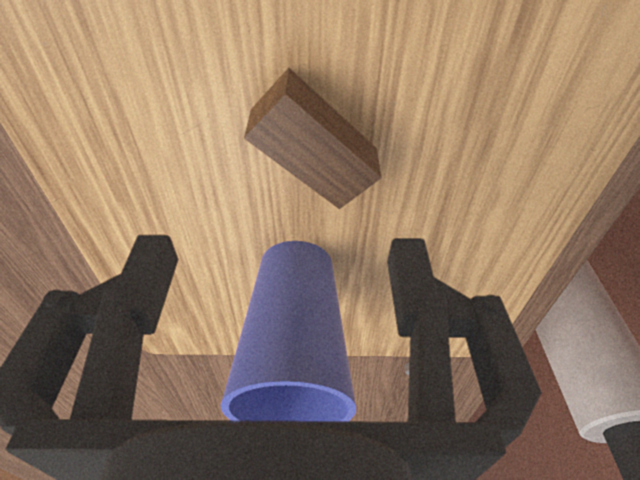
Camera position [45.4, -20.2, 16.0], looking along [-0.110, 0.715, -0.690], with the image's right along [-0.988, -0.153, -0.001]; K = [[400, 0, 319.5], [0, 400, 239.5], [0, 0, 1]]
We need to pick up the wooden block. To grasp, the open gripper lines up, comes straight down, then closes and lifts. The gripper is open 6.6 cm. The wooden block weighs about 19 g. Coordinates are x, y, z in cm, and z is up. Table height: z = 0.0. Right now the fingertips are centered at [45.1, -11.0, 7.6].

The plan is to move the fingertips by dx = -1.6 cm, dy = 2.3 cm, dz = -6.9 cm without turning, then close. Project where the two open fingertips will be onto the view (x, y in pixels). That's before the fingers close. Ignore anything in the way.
[251, 177] and [390, 179]

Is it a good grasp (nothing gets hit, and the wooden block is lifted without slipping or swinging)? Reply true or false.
false

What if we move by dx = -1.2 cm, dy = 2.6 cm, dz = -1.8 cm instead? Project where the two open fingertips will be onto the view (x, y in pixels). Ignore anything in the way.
[224, 261] and [393, 263]

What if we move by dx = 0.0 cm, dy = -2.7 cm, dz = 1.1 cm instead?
[151, 208] and [424, 212]
